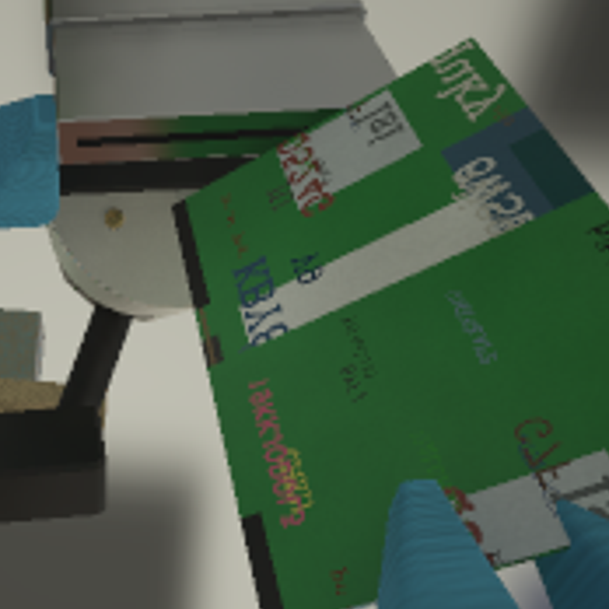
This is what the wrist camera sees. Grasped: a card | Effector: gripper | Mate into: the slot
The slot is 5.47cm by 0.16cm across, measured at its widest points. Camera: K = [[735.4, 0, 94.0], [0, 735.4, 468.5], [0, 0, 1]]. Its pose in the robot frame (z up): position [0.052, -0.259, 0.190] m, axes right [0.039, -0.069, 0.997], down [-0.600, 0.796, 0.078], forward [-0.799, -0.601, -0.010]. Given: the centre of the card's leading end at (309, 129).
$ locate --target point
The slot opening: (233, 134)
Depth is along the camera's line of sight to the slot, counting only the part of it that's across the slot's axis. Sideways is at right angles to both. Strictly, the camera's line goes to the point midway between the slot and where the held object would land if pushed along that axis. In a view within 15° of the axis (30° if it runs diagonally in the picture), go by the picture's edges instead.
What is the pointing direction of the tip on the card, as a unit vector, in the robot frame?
[0.01, -0.99, -0.14]
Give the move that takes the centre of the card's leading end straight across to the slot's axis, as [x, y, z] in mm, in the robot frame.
[-1.3, 1.6, -13.1]
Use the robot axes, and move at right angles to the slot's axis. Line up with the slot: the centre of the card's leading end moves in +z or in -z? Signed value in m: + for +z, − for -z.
-0.0131
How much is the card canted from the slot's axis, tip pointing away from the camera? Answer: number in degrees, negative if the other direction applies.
-1
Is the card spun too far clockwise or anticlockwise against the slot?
anticlockwise
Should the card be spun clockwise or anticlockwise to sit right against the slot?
clockwise
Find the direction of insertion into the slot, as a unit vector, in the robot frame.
[0.00, -0.99, -0.12]
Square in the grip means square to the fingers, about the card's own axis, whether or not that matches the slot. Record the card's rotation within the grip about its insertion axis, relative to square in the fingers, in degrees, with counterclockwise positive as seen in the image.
+31°
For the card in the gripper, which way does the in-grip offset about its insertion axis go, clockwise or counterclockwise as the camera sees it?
counterclockwise
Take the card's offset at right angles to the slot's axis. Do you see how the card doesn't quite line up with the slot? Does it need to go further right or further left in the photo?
It needs to go further left.
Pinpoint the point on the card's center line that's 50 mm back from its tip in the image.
(399, 329)
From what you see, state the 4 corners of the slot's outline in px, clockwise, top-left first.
(80, 138), (385, 122), (383, 131), (81, 147)
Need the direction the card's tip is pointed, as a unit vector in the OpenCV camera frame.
[-0.07, -0.81, 0.59]
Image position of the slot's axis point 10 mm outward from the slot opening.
(242, 166)
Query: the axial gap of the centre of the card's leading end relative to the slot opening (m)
0.0004 m
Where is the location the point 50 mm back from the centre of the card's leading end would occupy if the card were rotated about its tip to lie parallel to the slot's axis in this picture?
(394, 325)
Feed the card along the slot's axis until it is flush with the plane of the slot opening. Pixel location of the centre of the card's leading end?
(309, 128)
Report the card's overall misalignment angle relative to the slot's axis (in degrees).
1 degree
